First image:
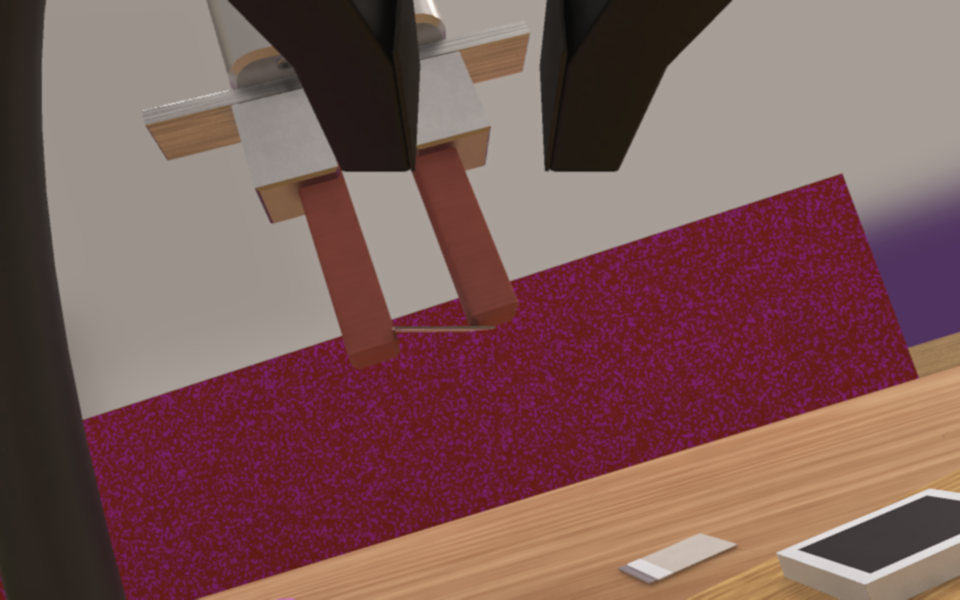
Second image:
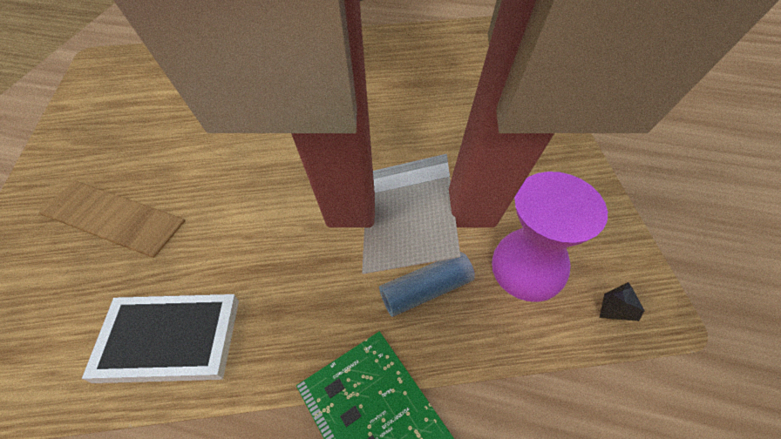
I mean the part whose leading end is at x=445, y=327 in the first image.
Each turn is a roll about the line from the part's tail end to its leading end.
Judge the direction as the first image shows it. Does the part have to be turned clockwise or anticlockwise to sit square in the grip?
Anticlockwise
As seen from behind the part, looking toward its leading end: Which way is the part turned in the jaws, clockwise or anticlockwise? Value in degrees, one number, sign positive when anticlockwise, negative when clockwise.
17
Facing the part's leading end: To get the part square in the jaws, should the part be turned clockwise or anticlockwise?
Anticlockwise
